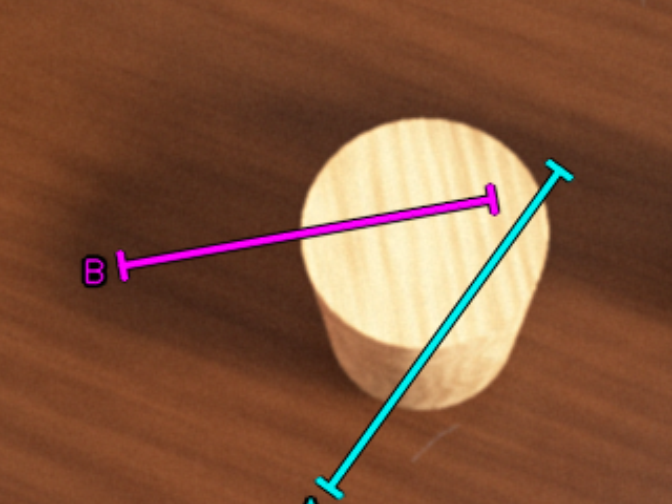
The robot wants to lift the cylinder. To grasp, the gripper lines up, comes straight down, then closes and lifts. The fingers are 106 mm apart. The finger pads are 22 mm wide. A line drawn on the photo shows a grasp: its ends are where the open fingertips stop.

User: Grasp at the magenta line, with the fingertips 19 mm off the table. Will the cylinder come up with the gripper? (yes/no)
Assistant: no
